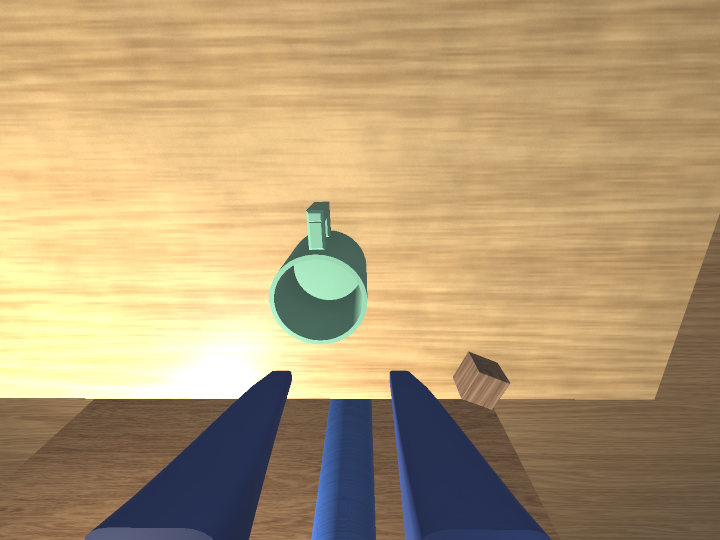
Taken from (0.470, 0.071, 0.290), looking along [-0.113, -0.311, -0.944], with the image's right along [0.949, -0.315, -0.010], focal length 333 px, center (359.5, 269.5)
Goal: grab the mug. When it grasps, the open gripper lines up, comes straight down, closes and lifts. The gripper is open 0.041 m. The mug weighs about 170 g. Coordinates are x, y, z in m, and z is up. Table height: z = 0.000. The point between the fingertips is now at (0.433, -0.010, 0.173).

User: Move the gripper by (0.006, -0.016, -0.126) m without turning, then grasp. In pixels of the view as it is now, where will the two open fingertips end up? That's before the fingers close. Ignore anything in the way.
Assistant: (339, 289) and (391, 289)

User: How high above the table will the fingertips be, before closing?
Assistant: 0.047 m

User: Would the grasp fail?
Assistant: No

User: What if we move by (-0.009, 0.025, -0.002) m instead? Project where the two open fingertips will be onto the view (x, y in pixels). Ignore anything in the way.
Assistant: (249, 329) and (350, 329)

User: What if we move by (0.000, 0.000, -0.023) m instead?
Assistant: (301, 345) and (385, 345)

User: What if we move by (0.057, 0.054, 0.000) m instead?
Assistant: (383, 211) and (501, 210)

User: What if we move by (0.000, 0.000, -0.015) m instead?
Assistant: (298, 355) and (387, 355)
